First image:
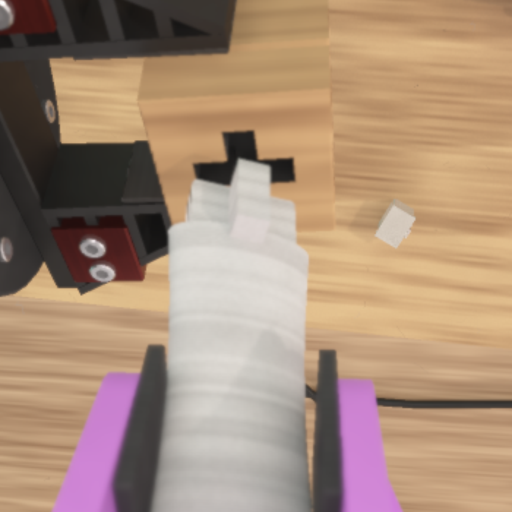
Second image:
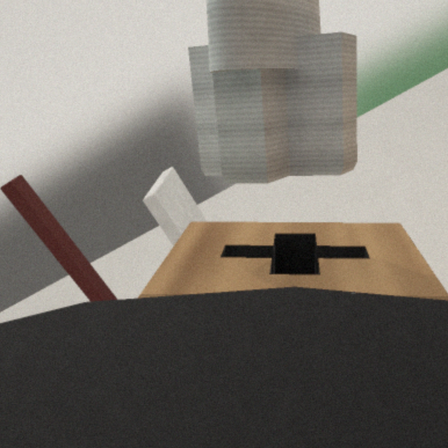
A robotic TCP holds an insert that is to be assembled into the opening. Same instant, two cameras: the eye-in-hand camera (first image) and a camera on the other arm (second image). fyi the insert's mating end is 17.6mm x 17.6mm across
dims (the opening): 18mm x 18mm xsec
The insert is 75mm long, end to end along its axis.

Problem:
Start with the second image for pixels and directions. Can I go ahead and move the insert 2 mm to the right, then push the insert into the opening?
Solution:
No. Tilt the insert's rear end 3.2° to the right and 2.4° toward the viewer, pivoting on its tip. Twist it 21.6° anticlockwise, as seen from its rear end. Then make that move, and push it straight in.
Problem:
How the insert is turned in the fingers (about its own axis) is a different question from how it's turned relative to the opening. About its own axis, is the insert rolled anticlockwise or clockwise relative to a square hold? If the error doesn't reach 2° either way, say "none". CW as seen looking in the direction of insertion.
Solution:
clockwise
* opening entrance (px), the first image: [244, 172]
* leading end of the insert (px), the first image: [240, 201]
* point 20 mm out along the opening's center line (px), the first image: [239, 256]
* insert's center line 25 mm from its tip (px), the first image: [238, 310]
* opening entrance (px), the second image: [295, 251]
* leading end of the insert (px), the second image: [278, 172]
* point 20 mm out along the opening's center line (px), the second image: [296, 73]
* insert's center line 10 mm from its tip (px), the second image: [273, 79]
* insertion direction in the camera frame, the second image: [0.00, 0.90, 0.43]
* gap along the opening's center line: 9 mm
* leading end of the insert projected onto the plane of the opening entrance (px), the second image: [278, 251]
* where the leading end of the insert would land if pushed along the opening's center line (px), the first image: [243, 163]
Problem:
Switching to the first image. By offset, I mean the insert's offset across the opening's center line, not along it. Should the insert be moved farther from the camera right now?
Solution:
Yes
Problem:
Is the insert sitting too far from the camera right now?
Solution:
No
